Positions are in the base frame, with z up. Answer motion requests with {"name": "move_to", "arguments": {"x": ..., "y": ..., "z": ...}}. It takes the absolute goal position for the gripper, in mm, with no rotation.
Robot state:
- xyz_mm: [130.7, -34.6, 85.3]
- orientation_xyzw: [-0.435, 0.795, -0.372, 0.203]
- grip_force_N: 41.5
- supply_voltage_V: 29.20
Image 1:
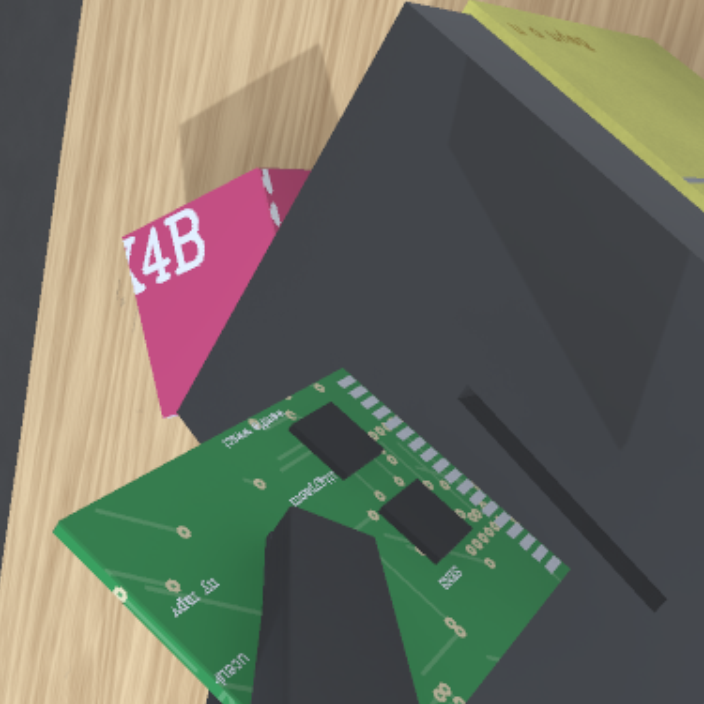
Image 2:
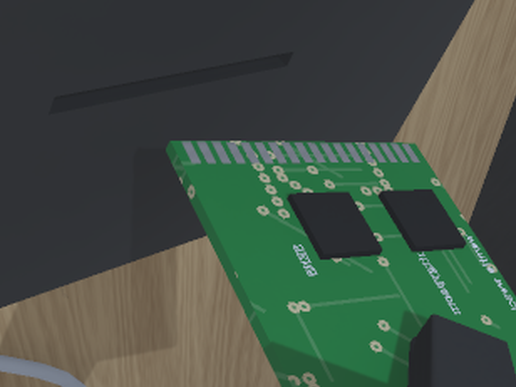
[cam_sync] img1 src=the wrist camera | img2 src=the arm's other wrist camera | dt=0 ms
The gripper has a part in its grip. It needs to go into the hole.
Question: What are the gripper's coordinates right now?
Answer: [130.7, -34.6, 85.3]
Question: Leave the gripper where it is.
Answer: {"name": "move_to", "arguments": {"x": 130.7, "y": -34.6, "z": 85.3}}
